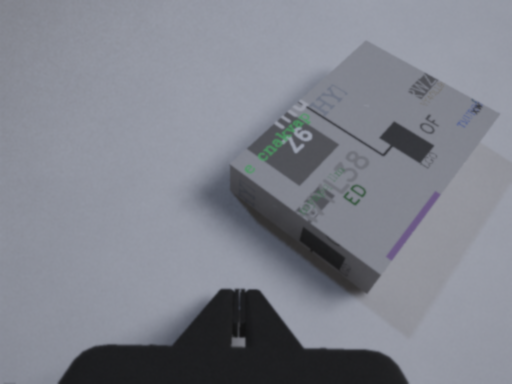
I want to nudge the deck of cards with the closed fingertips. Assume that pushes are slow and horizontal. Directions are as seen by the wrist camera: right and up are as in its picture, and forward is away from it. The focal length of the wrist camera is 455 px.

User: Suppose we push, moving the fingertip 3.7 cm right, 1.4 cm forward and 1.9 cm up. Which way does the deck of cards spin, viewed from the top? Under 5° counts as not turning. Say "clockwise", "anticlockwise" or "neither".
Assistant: anticlockwise

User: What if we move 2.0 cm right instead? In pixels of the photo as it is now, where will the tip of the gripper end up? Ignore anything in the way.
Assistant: [296, 295]
